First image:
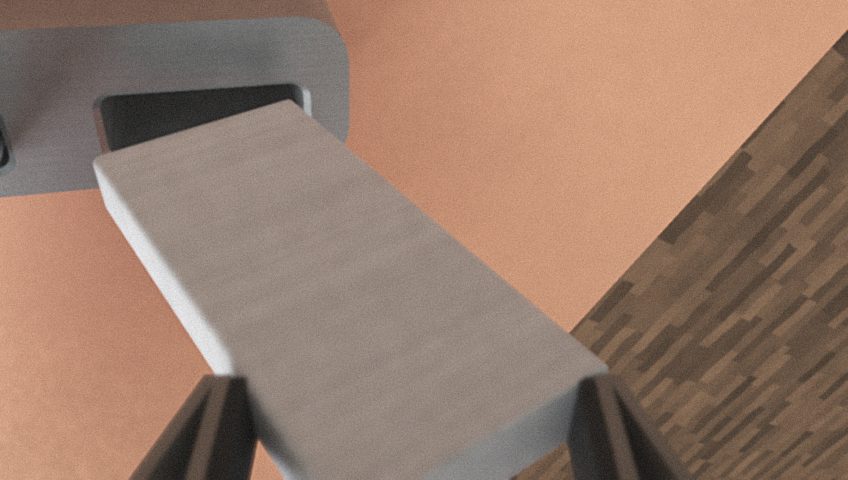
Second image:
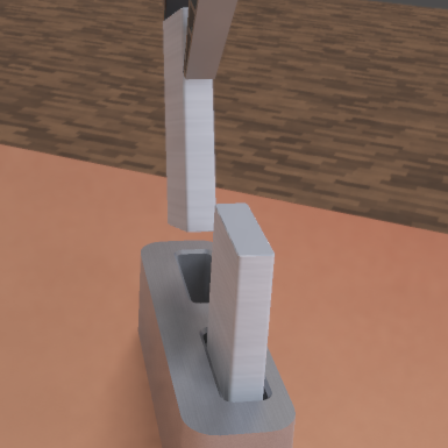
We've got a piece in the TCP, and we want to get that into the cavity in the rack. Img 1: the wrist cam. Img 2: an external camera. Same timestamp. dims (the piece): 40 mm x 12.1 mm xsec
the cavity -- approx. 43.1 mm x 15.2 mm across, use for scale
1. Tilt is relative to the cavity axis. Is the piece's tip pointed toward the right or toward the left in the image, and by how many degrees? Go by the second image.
Toward the right, 4°

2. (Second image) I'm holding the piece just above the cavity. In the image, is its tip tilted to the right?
Yes

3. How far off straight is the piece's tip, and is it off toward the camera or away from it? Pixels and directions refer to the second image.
20°, toward the camera

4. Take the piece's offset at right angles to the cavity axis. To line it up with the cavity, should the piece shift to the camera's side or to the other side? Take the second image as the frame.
the other side

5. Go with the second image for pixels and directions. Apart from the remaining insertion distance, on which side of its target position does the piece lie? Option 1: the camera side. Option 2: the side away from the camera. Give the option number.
1

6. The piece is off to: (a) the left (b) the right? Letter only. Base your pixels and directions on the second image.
a

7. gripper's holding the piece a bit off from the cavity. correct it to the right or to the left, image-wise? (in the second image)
to the right

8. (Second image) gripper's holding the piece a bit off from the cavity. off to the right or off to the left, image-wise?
to the left
